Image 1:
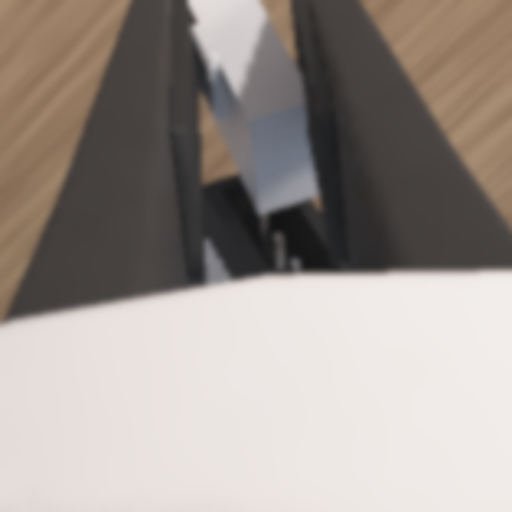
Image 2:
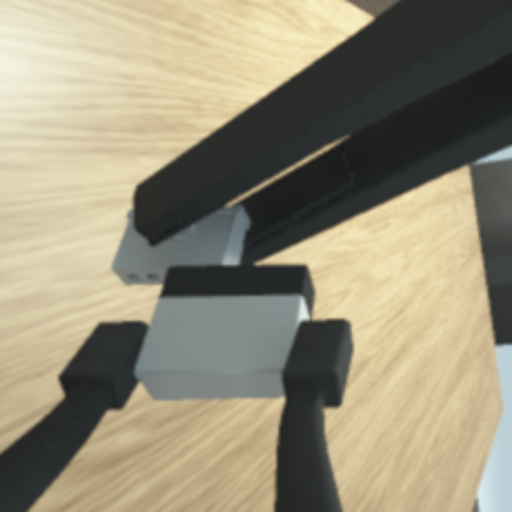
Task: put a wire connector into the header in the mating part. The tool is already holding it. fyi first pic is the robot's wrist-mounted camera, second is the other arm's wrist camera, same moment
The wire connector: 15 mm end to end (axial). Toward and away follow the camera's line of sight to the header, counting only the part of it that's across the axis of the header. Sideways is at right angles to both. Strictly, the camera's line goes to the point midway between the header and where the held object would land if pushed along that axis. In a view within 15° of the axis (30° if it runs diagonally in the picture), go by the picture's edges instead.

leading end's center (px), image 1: (251, 132)
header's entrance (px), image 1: (295, 253)
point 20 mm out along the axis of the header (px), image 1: (293, 113)
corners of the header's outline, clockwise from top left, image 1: (220, 190), (276, 171), (377, 322), (316, 345)
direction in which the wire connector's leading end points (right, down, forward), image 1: [0.10, 0.78, 0.62]
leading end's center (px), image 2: (172, 275)
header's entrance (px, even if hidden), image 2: (243, 280)
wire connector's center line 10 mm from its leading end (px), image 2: (184, 237)
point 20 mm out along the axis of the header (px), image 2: (260, 208)
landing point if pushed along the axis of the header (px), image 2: (168, 288)
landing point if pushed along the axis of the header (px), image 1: (252, 153)

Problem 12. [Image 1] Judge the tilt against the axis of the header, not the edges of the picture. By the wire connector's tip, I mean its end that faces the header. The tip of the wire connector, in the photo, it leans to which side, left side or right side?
right

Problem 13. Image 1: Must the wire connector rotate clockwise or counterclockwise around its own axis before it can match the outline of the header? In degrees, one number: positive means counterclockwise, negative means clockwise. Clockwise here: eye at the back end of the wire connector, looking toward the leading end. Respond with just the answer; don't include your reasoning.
+5

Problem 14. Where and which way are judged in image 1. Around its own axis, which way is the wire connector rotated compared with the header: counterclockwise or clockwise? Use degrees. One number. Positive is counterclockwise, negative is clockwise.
-5

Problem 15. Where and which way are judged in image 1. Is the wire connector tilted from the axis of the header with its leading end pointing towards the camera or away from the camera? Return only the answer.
away

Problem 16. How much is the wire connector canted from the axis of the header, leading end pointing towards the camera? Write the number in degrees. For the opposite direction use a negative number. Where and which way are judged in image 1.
-4

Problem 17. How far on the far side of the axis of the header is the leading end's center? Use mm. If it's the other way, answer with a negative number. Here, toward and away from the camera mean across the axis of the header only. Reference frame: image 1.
+15.5

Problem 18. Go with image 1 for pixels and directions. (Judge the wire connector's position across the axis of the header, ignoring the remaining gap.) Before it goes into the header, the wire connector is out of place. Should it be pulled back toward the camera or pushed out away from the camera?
Pulled back

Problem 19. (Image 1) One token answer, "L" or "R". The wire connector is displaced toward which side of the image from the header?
L

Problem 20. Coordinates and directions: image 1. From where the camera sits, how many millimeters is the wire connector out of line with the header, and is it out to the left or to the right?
4.5 mm, to the left

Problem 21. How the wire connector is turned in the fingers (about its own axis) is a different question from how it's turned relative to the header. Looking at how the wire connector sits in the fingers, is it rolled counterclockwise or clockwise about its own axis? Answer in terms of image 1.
counterclockwise

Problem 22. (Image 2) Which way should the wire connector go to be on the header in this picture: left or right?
right

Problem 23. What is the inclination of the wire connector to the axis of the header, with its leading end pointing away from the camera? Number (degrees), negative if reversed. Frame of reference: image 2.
+5

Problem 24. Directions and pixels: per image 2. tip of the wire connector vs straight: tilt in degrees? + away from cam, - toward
+5°

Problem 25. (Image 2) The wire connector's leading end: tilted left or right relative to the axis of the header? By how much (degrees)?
0°
